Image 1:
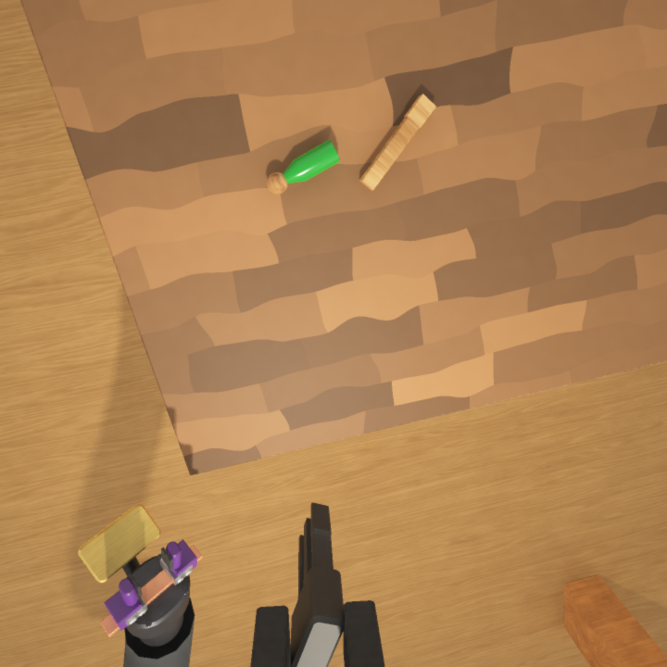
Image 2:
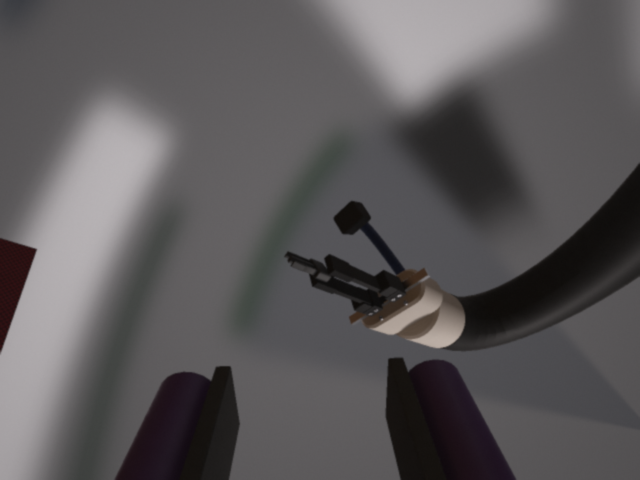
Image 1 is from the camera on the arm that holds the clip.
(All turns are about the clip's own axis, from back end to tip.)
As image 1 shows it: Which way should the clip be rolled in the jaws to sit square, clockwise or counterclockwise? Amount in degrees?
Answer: 18° counterclockwise
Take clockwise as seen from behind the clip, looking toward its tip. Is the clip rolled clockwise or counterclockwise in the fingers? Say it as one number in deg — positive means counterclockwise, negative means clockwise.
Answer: -18
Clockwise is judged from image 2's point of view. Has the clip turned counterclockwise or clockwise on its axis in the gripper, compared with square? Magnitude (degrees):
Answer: 18° counterclockwise
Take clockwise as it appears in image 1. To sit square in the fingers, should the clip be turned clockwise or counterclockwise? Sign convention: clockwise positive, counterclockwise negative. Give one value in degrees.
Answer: -18
